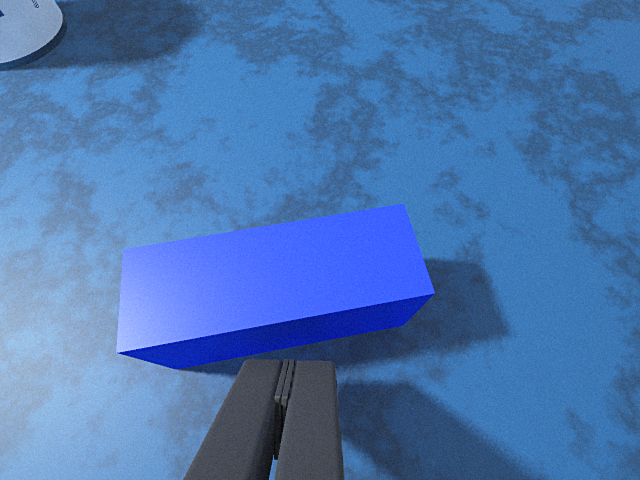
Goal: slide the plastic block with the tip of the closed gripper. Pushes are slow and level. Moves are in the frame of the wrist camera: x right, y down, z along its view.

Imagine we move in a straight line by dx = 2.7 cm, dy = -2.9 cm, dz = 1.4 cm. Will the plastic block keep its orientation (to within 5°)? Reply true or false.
false

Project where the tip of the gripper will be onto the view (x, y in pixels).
[364, 290]

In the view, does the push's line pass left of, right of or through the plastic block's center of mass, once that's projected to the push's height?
Right of it
